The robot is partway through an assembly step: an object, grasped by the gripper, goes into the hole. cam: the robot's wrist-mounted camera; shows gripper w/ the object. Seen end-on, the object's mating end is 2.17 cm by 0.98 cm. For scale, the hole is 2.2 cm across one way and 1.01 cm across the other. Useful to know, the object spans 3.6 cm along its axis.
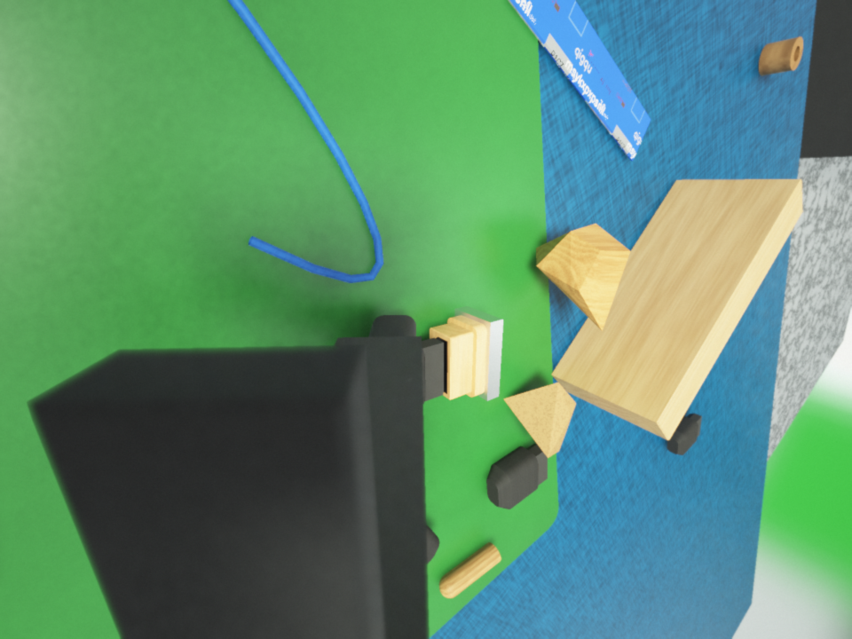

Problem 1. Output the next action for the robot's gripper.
It's lined up and straight, so guide it straight in.
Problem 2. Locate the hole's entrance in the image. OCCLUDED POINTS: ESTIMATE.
(439, 363)
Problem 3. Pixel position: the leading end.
(436, 364)
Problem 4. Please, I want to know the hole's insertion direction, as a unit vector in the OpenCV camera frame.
[0.83, -0.20, 0.53]
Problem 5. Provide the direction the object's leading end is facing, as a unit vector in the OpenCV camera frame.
[0.83, -0.20, 0.53]
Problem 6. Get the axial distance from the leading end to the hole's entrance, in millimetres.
1.4 mm
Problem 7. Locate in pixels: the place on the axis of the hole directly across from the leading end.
(436, 364)
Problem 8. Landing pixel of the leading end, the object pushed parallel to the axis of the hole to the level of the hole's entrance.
(439, 363)
